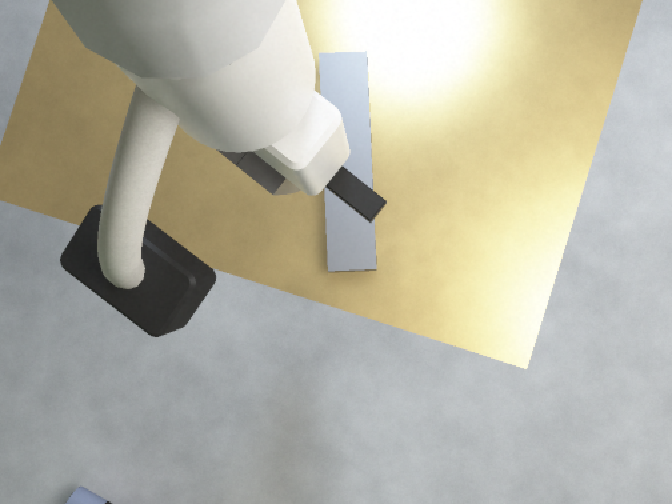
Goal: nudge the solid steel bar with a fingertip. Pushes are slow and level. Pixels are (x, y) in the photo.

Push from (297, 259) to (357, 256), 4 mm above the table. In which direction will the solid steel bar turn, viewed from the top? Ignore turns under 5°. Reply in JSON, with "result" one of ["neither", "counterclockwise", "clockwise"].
{"result": "counterclockwise"}
